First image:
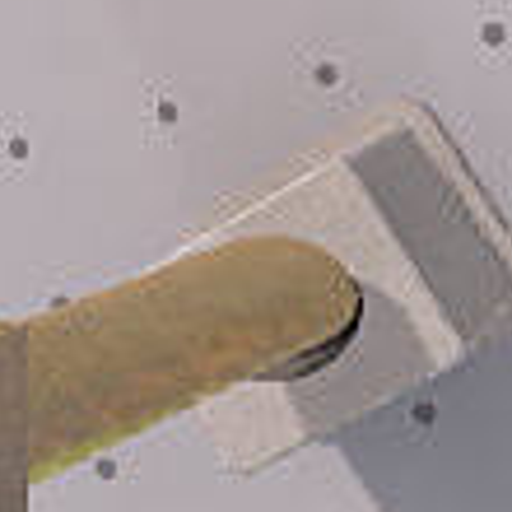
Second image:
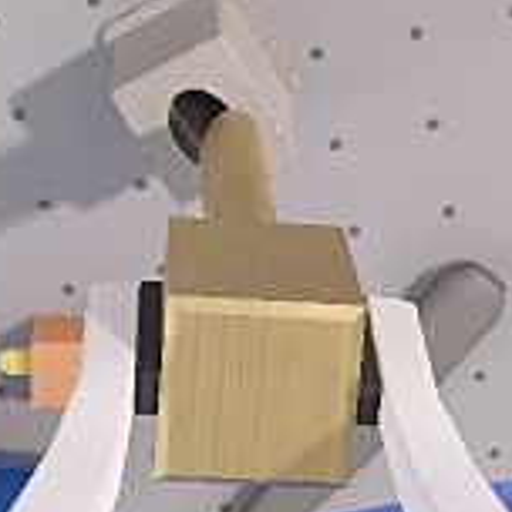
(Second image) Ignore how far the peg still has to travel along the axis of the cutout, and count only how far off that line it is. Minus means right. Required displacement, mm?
3.4 mm

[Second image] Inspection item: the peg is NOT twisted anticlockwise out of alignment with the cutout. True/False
True

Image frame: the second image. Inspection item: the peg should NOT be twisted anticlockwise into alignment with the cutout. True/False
False

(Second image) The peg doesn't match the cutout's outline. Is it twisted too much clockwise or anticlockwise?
clockwise

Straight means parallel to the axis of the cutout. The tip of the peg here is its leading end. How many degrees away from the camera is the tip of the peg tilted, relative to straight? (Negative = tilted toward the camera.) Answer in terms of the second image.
8°

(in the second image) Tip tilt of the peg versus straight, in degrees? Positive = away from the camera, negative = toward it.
+8°

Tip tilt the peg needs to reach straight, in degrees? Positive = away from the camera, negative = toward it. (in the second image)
-8°

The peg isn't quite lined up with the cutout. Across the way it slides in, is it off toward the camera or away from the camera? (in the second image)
away
